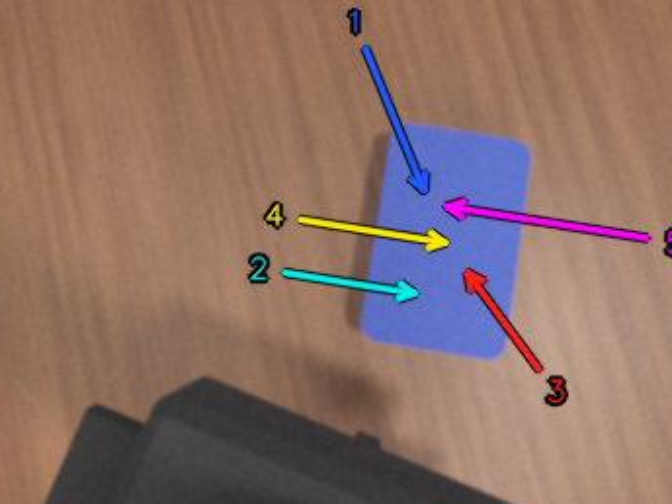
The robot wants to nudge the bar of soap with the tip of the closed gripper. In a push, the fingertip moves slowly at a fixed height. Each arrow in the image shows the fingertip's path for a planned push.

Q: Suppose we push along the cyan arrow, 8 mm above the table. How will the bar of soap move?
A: It slides, and turns counterclockwise by about 20° (seen from above).
